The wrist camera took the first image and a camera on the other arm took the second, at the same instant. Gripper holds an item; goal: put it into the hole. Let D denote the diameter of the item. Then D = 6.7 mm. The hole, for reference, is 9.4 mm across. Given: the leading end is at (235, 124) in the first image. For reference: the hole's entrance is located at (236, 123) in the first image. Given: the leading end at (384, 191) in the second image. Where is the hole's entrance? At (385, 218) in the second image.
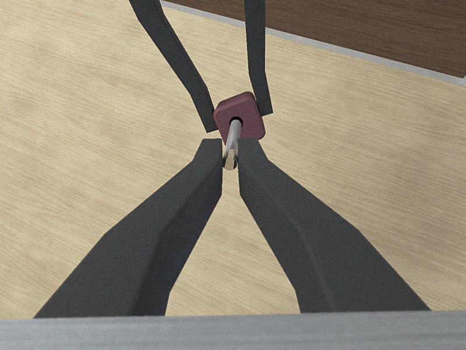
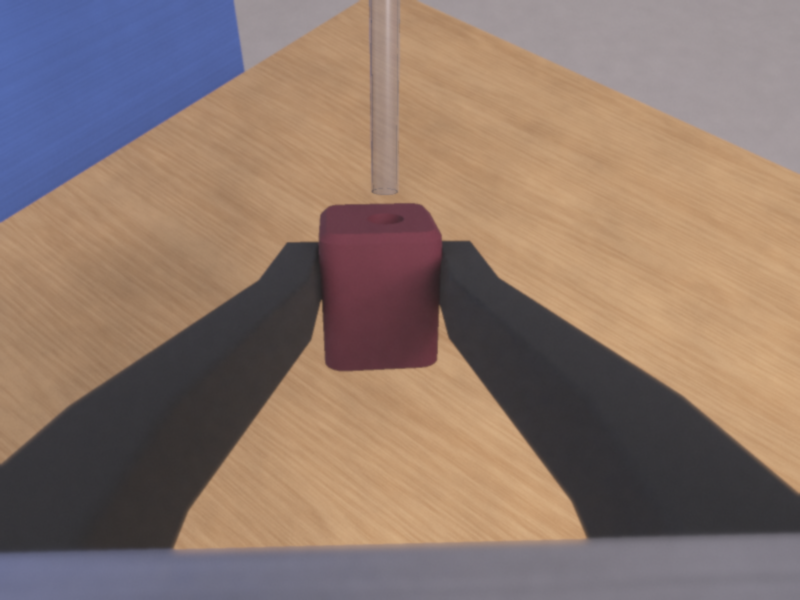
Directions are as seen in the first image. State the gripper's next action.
It's lined up and straight, so slide it straight in.
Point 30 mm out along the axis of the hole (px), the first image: (234, 133)
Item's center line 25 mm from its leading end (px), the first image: (234, 133)
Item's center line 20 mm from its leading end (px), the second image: (384, 106)
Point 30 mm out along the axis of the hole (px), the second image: (385, 92)
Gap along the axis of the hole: 7.0 mm
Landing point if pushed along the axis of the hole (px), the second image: (384, 219)
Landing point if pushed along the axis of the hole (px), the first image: (236, 122)
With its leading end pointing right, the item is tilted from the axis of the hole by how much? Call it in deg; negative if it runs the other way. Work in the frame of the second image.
-0.2
